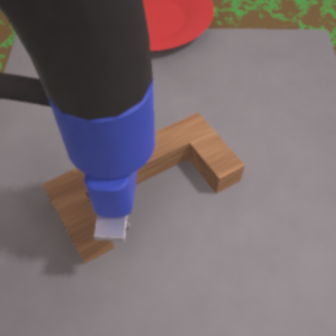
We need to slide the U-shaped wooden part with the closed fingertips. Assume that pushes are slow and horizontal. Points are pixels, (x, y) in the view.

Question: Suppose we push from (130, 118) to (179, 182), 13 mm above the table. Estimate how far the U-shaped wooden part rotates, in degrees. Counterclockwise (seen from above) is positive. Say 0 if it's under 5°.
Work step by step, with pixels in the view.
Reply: In the view, it goes mostly down.
The center of mass is at (140, 174).
The push's line passes right of the center of mass.
Pushing down, right of the center of mass, turns it clockwise.
Answer: -39
